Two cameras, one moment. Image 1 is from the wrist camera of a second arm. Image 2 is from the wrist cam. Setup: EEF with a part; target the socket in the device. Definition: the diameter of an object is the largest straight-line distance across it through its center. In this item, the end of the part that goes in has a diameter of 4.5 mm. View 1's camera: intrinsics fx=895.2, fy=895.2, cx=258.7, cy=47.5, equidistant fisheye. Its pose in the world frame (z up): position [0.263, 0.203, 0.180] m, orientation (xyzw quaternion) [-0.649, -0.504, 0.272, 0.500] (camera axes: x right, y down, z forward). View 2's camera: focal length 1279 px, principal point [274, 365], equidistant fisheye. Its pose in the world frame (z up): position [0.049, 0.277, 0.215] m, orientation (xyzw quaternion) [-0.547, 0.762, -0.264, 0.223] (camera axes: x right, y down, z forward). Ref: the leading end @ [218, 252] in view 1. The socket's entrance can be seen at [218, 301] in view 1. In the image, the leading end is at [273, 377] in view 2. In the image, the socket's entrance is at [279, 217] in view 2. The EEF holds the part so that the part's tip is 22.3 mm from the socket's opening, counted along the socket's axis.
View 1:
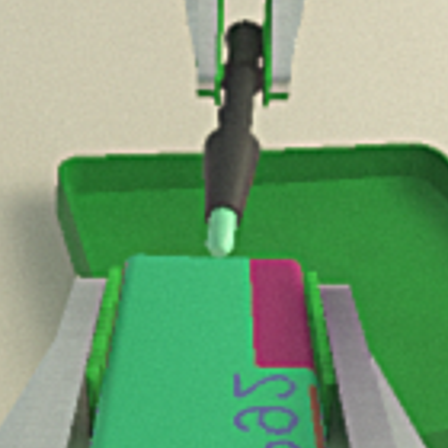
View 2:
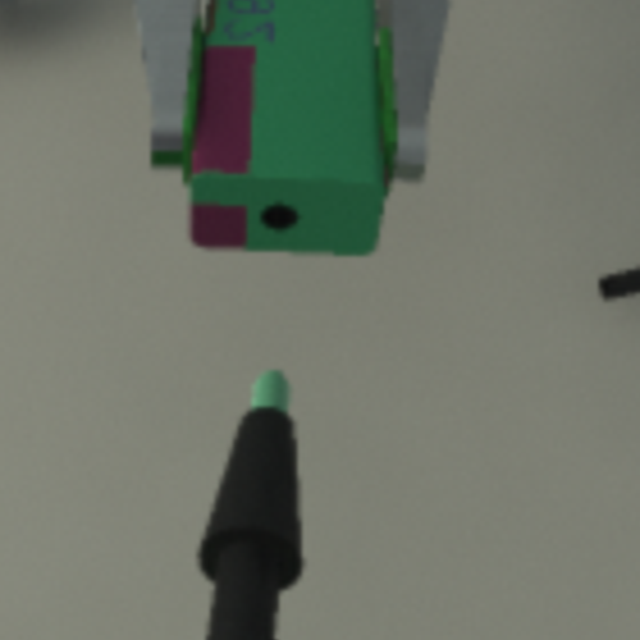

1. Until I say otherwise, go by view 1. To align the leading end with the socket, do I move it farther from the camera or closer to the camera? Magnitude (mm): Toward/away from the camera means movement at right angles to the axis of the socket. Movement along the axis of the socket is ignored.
4.7 mm closer
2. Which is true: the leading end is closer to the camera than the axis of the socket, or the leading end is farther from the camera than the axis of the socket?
farther
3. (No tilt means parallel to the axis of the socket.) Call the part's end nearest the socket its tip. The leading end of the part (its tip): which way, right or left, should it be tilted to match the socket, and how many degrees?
Right, 4°
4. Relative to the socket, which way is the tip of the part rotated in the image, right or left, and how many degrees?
Left, 4 degrees
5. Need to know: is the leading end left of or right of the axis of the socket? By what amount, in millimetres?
0.1 mm left
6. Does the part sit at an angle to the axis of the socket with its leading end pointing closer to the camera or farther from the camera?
farther
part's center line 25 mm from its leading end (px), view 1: [230, 163]
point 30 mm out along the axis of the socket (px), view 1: [219, 207]
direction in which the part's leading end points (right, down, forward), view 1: [-0.05, 0.49, -0.87]
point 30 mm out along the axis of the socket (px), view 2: [274, 407]
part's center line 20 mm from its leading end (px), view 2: [258, 495]
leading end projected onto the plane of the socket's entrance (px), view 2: [277, 241]
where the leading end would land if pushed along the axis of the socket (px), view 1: [217, 327]
